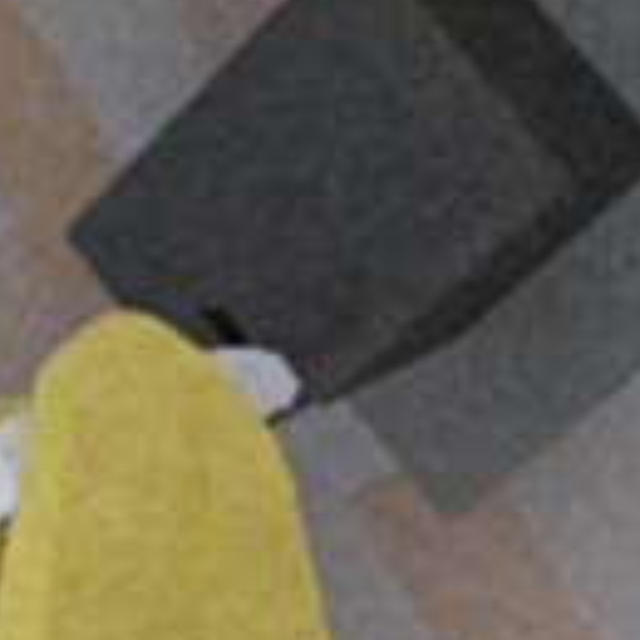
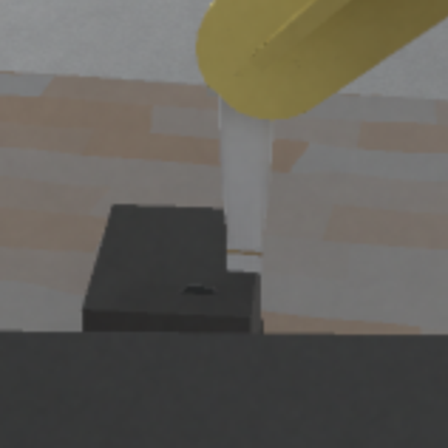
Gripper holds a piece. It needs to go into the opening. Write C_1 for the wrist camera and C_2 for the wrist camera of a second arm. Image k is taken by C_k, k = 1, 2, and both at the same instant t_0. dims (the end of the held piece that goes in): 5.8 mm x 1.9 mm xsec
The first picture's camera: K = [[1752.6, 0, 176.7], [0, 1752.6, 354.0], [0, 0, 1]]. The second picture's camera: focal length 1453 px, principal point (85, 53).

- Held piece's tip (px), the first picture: (281, 374)
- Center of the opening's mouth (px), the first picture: (225, 328)
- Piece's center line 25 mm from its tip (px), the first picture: (174, 412)
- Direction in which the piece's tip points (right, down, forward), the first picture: [0.40, -0.12, 0.91]
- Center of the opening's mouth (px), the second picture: (199, 290)
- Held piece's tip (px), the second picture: (245, 269)
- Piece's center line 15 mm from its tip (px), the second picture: (245, 186)
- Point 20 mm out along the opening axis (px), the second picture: (198, 183)
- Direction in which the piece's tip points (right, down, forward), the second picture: [0.03, 0.95, 0.30]
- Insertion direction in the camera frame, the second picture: [0.04, 0.93, 0.38]
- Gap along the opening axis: 2.7 mm
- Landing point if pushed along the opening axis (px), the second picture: (245, 283)
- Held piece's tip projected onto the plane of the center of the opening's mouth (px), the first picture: (292, 369)
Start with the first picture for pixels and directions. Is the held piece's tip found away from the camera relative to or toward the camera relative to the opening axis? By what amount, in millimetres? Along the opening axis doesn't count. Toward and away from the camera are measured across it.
5.2 mm toward
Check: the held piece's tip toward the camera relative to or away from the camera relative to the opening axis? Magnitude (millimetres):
5.2 mm toward
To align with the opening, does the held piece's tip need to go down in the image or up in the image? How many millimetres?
6.0 mm up
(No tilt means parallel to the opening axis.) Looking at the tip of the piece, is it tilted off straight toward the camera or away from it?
Away
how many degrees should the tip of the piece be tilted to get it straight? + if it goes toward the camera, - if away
+4°
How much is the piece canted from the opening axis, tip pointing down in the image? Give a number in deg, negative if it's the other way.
+1
